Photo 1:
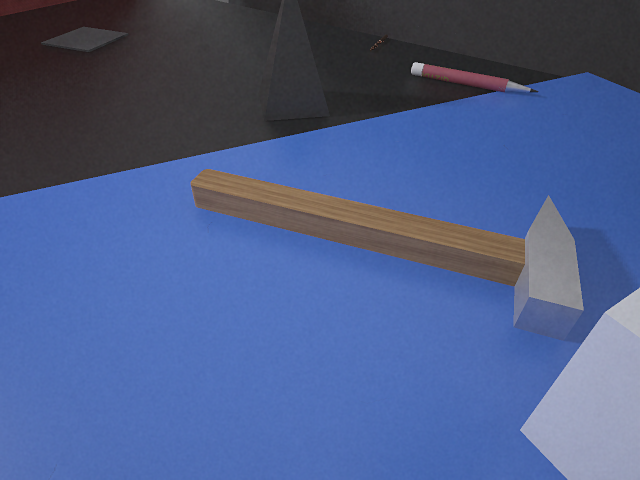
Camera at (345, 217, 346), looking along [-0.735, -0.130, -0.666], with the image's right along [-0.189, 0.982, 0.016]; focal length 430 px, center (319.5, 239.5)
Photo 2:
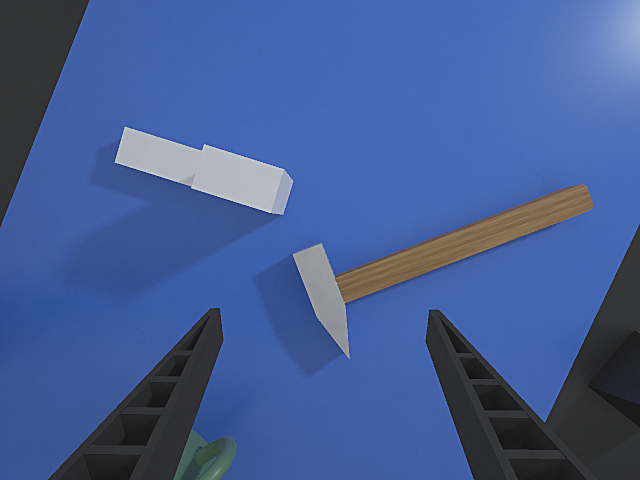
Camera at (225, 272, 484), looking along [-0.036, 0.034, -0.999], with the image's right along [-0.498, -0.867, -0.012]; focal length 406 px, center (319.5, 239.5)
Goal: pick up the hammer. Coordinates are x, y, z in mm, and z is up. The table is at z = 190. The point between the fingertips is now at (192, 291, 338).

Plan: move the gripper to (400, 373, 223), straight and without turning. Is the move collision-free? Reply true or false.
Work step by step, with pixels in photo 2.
Path of the gripper's tip: (324, 325) to (50, 60)
Height above the table: 148 mm to 33 mm
Nothing is in the way.
Answer: true

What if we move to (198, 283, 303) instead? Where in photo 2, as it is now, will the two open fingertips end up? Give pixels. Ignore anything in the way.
(250, 284) and (417, 285)

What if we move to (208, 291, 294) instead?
(227, 271) and (387, 272)
